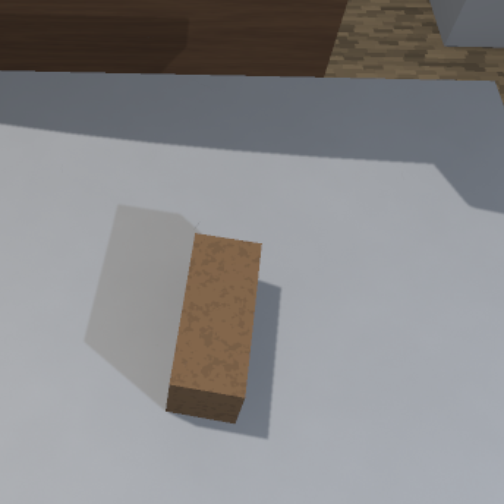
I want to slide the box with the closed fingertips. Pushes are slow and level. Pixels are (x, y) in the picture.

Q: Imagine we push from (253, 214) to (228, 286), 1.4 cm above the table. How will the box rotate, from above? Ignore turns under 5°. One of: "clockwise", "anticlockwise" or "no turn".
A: no turn
